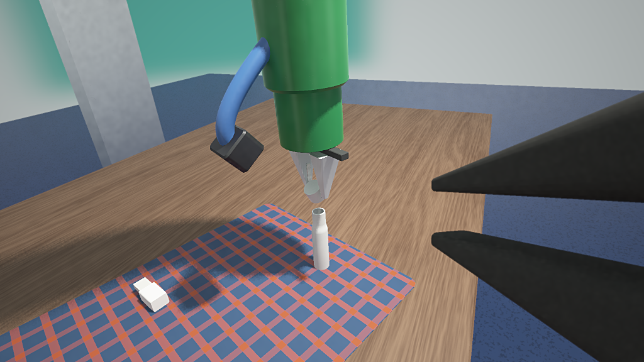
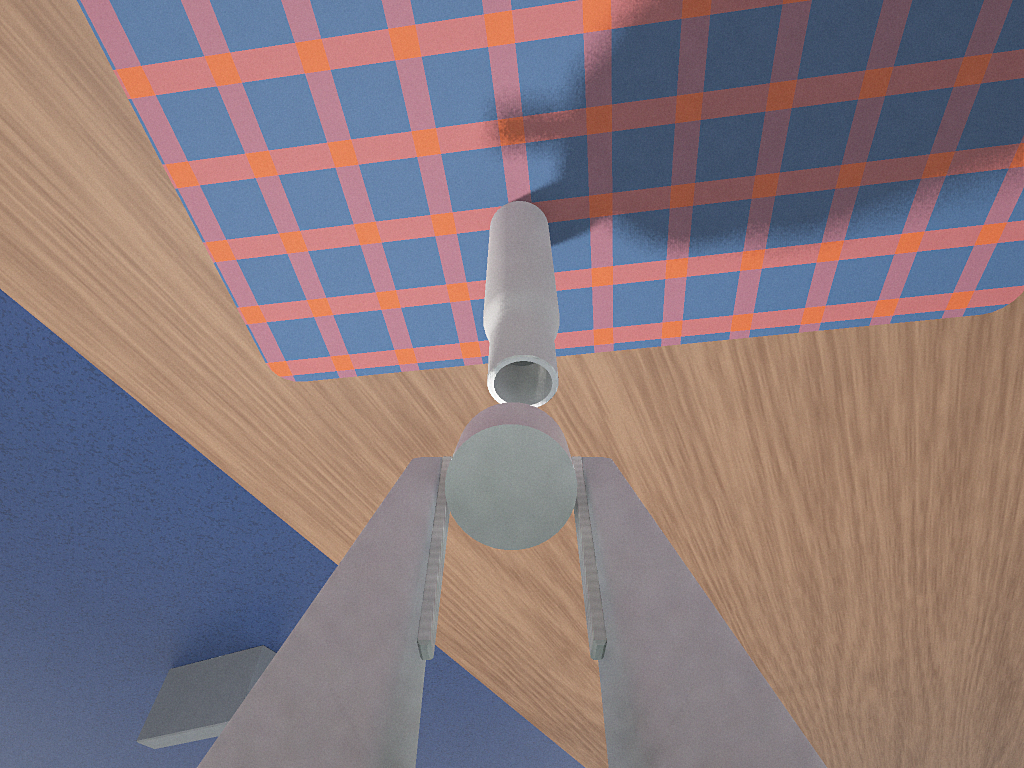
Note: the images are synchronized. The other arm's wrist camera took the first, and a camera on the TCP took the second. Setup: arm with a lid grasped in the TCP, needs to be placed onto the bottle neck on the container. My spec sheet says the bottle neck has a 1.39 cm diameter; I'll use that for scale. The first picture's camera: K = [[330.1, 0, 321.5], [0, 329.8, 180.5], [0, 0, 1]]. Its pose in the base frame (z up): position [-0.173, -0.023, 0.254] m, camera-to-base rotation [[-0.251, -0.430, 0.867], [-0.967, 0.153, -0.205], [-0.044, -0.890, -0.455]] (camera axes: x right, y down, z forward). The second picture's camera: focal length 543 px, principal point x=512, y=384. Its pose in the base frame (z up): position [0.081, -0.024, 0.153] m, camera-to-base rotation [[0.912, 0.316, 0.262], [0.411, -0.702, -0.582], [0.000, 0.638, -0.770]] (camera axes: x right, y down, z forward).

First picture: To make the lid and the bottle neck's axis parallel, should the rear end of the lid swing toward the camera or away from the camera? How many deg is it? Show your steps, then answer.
Leading end at x=318, y=195
10 mm back along its center line: x=314, y=189
If it were straight, that would be at x=318, y=187
The difference has a component of 1.5 px toward the camera
At about 0.48 px/mm, that's 1.5 / 0.48 = 3.1 mm
Its rear end leans asin(3.1 / 10) = 18° that way, so its leading end points away from the camera
Answer: away, 18°
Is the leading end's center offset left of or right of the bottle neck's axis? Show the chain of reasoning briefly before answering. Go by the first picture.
Leading end at x=318, y=195, bottle neck at x=318, y=211
Gap along the axis ≈ 19.2 mm
Pushed straight on, it lands at x=319, y=212
Its miss has a component of 0.9 px right
Scale that way ≈ 0.97 px/mm
Offset = 0.9 / 0.97 = 0.9 mm
Answer: right
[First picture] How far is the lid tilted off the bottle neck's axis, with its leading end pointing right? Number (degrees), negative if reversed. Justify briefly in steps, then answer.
Leading end at x=318, y=195
10 mm back along its center line: x=314, y=189
If it were straight, that would be at x=318, y=187
The difference has a component of 3.9 px left
At about 1.01 px/mm, that's 3.9 / 1.01 = 3.9 mm
Its rear end leans asin(3.9 / 10) = 23° that way, so its leading end points right
Answer: 23
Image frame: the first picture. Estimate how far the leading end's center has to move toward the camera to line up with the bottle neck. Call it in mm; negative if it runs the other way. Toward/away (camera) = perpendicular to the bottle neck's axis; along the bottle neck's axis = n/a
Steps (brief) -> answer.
The first picture: leading end at x=318, y=195, bottle neck at x=318, y=211
The second picture: leading end at x=512, y=456, bottle neck at x=523, y=384
Let g be the gap along the axis, d the offset away from the first picture's camera, and s the offset to the right in the first picture
s ≈ 0.9 mm
In the first picture it looks 15.3 mm out along the axis: 0.85 g + 0.53 d = 15.3
In the second picture it looks -2.0 mm across the axis (right is positive): 0.78 d - 0.62 s = -2.0
Solving: g = 19.2 mm, d = -1.8 mm
Answer: -1.8
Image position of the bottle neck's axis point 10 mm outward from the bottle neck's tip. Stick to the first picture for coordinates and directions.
x=318, y=202
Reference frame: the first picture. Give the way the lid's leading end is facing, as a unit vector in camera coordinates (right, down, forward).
[0.41, 0.61, 0.68]
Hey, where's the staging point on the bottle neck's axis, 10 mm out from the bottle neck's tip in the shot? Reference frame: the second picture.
x=523, y=419
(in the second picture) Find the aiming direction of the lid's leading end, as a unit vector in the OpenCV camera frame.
[0.02, -0.18, 0.98]
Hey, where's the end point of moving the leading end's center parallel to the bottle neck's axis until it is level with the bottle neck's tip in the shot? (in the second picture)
x=512, y=382
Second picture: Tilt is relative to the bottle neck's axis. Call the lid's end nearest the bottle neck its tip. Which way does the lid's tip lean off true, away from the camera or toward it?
Away
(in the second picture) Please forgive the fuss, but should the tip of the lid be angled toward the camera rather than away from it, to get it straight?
Yes
